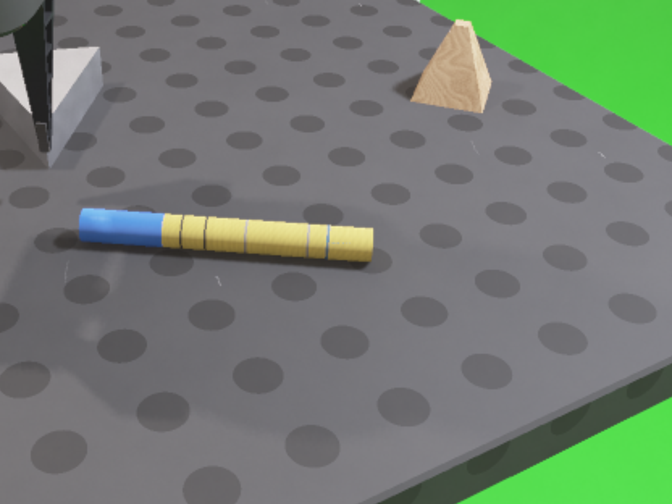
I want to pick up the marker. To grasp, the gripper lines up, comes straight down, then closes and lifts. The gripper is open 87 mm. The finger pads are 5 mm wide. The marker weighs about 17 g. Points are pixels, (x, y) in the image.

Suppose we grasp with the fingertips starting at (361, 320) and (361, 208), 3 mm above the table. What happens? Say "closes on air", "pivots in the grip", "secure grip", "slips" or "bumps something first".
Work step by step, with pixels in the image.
Way in: clear.
The fingers overlap it by 14 mm from their tips.
Width at the pads: 15 mm
Once gripped, the pads press on it head-on.
Weight: about 17 g
Center of mass: (225, 234), 66 mm horizontally from the middle of where it's gripped
The pads can hold that.
Answer: secure grip
